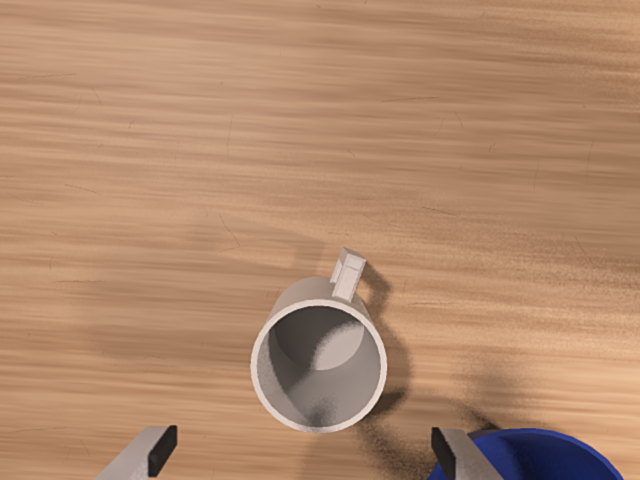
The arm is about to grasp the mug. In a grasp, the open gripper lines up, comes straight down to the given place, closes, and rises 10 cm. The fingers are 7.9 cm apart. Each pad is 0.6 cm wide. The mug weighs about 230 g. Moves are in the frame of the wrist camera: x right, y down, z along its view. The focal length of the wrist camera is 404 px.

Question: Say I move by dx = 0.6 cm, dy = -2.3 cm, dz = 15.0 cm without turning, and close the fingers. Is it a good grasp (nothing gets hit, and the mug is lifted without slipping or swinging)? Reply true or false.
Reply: true
